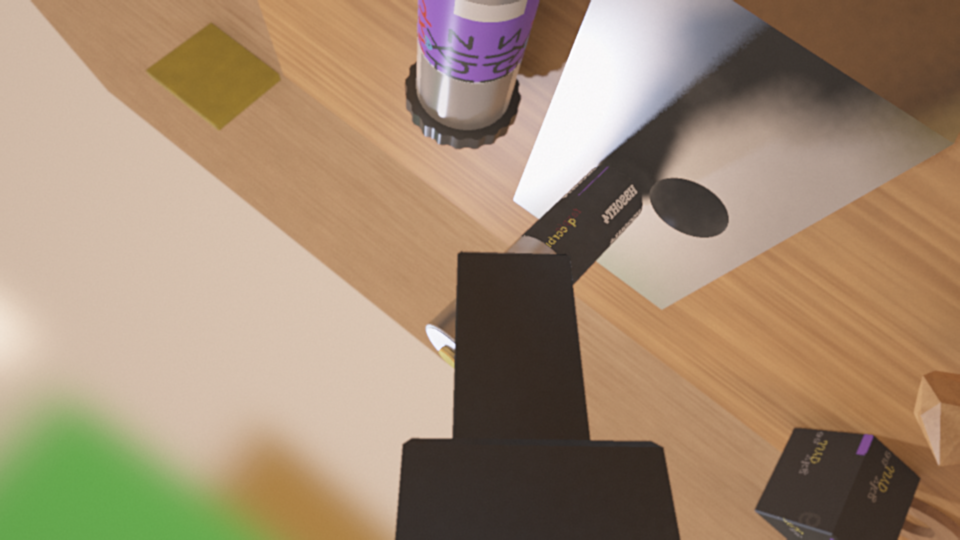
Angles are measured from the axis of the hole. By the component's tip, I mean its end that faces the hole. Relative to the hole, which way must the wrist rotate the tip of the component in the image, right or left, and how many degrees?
Left, 6 degrees

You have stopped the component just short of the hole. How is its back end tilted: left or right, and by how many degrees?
Left, 6°

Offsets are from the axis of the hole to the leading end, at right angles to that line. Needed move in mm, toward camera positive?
6.1 mm

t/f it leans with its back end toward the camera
true

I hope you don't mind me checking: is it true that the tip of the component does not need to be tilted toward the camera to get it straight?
No

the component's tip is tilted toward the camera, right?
no

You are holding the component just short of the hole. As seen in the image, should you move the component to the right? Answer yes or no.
Yes

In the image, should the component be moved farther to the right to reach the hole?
Yes

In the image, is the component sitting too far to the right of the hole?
No
